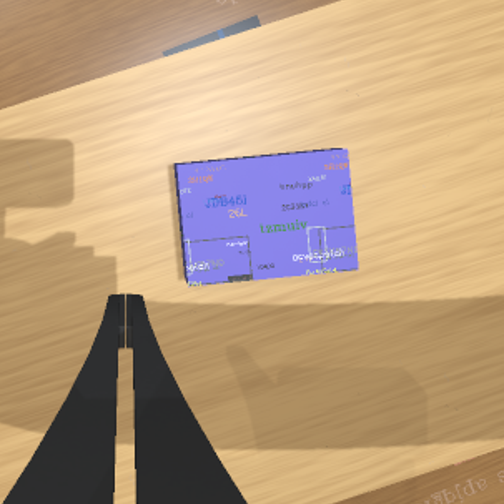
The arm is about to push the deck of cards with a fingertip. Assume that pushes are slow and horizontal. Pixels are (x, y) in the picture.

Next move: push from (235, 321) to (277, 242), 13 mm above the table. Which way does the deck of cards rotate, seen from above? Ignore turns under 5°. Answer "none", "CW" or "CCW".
CCW
